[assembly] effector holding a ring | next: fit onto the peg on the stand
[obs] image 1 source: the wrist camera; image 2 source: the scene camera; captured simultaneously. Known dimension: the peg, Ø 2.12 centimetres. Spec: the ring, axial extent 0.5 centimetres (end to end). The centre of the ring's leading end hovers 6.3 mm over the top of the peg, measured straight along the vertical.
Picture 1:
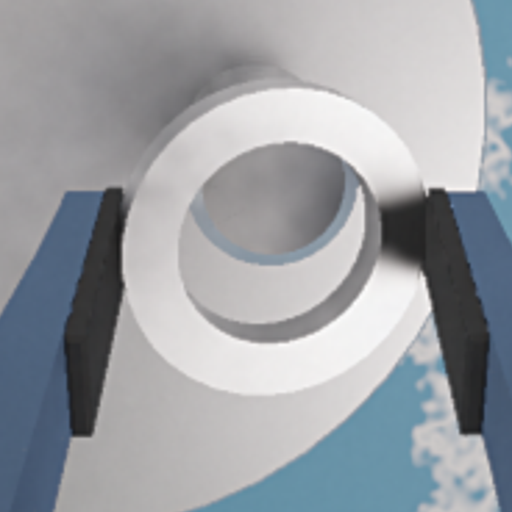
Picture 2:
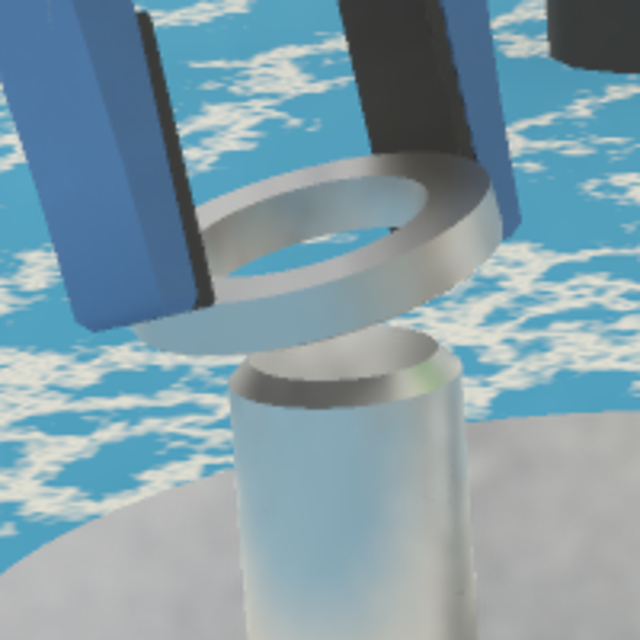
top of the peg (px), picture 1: [273, 183]
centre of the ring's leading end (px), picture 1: [269, 227]
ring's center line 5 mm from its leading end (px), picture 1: [281, 243]
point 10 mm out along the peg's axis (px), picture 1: [281, 204]
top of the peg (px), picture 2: [343, 352]
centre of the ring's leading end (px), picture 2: [319, 277]
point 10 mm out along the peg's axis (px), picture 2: [336, 246]
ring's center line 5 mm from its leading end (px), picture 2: [305, 227]
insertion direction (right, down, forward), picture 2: [0.04, 0.97, 0.24]
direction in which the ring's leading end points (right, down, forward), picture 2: [0.22, 0.92, 0.32]
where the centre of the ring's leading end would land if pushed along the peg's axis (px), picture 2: [324, 343]
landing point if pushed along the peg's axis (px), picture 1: [265, 212]

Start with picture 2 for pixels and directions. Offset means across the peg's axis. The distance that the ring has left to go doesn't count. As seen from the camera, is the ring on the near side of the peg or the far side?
far

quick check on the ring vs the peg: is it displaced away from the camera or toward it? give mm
away from the camera, 3.2 mm

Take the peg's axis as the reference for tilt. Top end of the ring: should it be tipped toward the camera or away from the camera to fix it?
away

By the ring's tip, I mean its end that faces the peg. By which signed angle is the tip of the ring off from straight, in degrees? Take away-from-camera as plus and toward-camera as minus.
+4°

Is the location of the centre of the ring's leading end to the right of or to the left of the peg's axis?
left

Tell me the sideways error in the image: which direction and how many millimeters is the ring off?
Left, 1.7 mm

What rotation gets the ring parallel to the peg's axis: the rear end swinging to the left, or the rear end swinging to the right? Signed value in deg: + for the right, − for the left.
11

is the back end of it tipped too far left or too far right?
left

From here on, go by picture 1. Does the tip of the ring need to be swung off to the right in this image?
Yes.

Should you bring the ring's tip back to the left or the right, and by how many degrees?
The right, 10°
